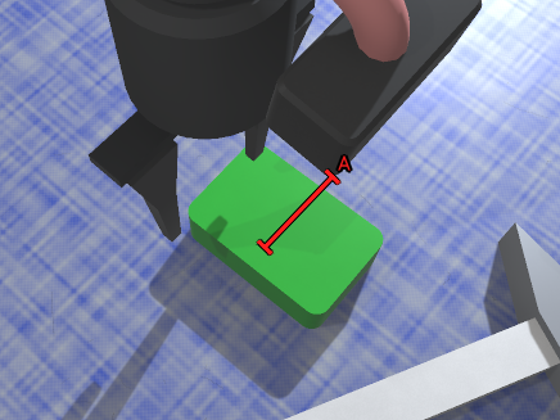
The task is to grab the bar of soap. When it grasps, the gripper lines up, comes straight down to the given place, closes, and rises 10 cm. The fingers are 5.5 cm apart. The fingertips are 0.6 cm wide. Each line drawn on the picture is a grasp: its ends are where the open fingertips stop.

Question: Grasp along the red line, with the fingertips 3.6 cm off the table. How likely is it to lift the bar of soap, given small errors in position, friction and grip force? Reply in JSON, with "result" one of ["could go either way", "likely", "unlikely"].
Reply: {"result": "unlikely"}
